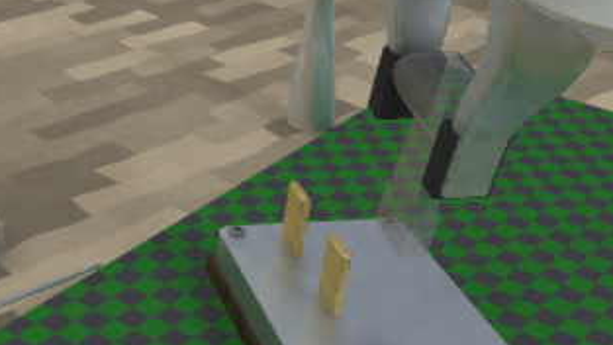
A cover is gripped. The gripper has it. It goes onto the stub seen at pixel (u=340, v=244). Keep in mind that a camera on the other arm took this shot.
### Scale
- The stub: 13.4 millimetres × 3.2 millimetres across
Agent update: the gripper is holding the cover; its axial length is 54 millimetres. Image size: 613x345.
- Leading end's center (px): (399, 237)
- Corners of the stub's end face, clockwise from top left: (330, 234), (335, 233), (350, 254), (345, 254)
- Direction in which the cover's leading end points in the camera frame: [-0.14, 0.73, 0.66]
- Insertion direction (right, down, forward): [-0.11, 0.82, 0.56]
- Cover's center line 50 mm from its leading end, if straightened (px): (439, 71)
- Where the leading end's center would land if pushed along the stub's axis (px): (398, 243)
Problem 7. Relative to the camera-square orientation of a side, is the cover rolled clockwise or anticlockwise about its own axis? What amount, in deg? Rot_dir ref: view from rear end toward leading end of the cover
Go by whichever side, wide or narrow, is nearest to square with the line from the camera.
Anticlockwise, 34°
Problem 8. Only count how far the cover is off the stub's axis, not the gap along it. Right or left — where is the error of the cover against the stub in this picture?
Right
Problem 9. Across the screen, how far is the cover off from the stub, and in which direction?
16.2 mm to the right
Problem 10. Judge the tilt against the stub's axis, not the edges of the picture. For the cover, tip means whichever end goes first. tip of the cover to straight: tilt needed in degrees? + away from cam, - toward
-7°
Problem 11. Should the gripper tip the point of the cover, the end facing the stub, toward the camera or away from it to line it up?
Toward the camera
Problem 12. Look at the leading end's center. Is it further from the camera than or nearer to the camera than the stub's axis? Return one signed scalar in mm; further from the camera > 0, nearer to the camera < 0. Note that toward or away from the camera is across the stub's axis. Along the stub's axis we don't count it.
7.5
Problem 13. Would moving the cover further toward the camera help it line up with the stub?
Yes
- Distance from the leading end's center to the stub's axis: 17.9 mm
